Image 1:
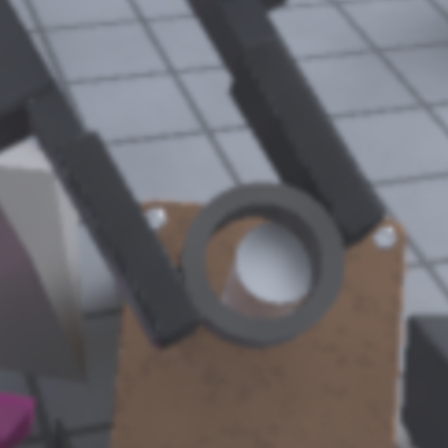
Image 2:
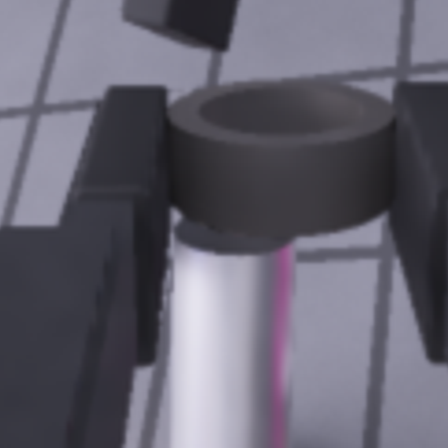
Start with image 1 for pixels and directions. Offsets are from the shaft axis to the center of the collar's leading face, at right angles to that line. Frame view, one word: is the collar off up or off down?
down
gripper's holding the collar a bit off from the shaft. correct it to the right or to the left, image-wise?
to the right
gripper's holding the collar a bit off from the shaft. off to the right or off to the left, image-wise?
to the left
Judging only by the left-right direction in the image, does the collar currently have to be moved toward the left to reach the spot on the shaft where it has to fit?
No
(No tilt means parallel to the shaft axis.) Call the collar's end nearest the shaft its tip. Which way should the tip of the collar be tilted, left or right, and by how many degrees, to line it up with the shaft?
Right, 2.1 degrees
